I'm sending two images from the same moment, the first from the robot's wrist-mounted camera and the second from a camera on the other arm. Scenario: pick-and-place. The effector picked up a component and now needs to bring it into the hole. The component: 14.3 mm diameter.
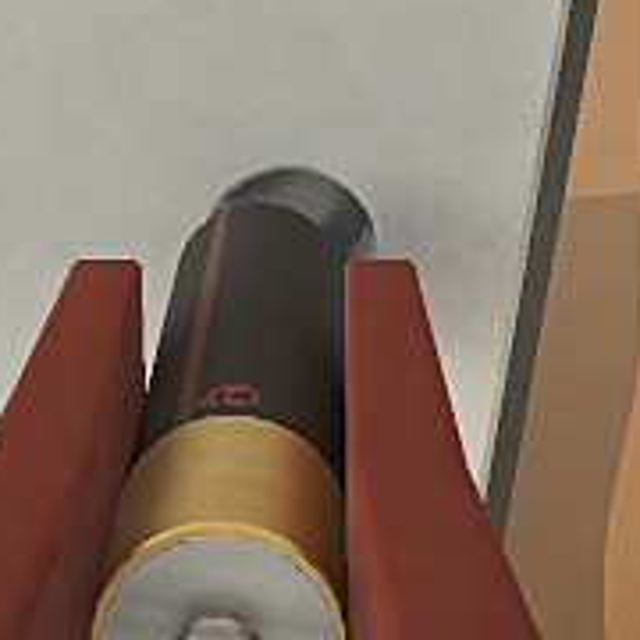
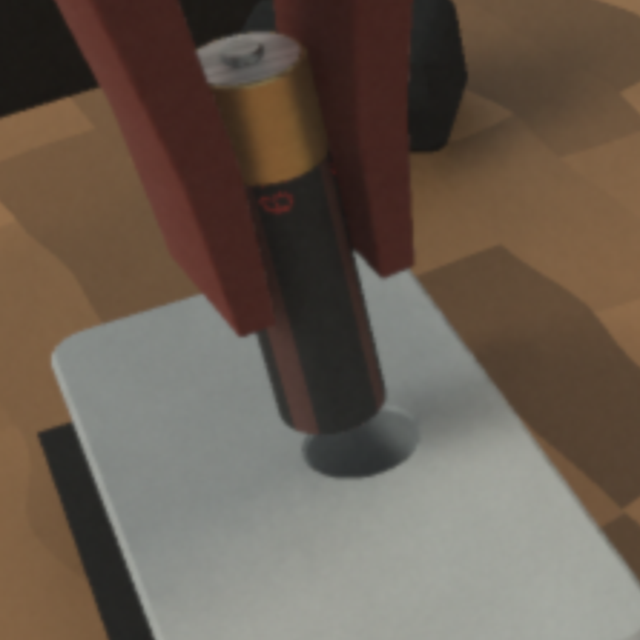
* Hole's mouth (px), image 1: (291, 254)
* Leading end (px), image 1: (260, 283)
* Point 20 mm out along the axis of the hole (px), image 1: (285, 353)
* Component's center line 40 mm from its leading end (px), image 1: (229, 547)
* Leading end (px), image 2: (333, 403)
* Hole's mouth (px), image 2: (362, 440)
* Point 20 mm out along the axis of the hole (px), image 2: (331, 320)
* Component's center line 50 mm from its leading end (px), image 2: (243, 58)
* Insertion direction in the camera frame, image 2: [0.06, 0.76, 0.65]
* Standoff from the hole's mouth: 7 mm
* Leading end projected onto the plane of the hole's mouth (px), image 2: (344, 446)
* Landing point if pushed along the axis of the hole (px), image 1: (263, 250)
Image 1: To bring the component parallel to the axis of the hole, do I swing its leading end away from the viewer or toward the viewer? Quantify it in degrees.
0°
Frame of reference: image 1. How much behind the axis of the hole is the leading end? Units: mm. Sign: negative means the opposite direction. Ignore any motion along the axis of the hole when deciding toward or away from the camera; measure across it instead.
0
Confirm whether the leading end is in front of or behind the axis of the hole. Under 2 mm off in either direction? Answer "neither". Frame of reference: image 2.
neither
